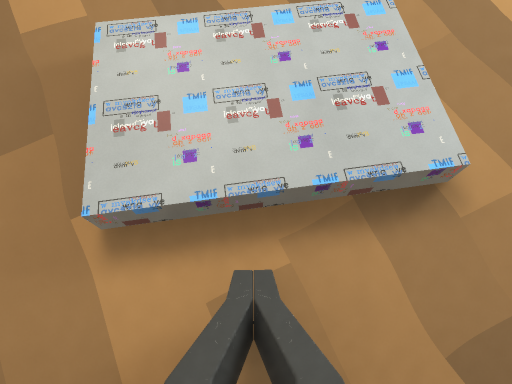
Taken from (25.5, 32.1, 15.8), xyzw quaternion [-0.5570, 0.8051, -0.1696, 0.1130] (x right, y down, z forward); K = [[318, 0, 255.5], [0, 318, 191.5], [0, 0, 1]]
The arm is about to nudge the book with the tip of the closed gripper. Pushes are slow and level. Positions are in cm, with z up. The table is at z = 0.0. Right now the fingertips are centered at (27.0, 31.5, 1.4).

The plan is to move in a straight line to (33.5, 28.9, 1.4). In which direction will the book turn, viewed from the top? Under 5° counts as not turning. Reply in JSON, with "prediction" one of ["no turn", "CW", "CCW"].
{"prediction": "no turn"}

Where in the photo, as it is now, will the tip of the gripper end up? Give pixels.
(257, 150)

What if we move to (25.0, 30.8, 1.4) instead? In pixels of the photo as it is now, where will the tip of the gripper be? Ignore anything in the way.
(286, 331)
